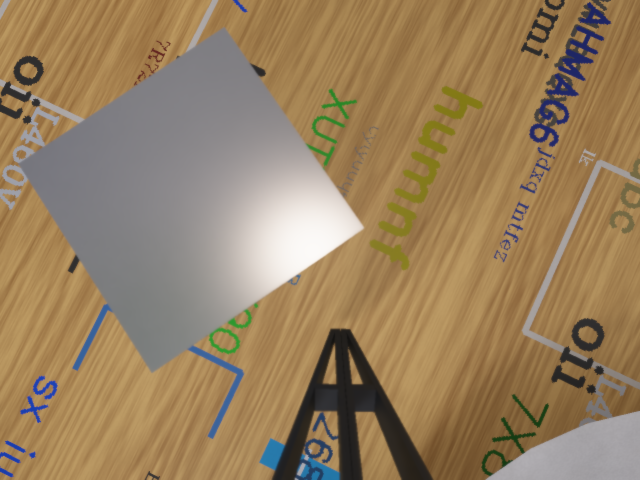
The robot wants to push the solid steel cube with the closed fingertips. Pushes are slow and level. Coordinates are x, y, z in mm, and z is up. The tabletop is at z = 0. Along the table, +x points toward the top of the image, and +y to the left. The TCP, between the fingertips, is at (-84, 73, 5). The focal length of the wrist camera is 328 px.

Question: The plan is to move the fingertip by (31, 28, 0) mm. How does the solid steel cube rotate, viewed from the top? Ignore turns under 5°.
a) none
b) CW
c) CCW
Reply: a
